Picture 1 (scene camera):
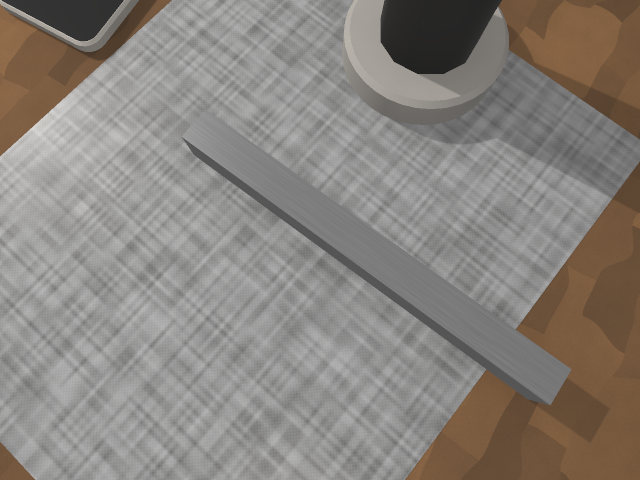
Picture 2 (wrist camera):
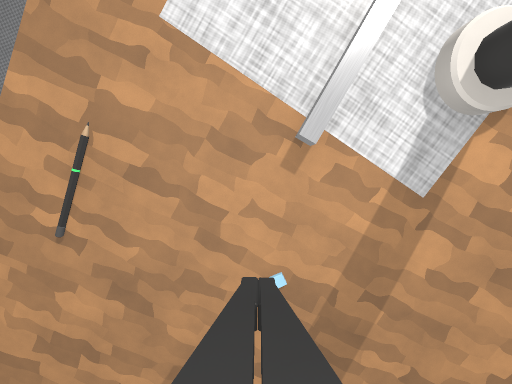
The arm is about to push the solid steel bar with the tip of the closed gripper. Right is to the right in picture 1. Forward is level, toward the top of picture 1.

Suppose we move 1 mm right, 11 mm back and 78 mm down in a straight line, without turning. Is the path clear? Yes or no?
Yes
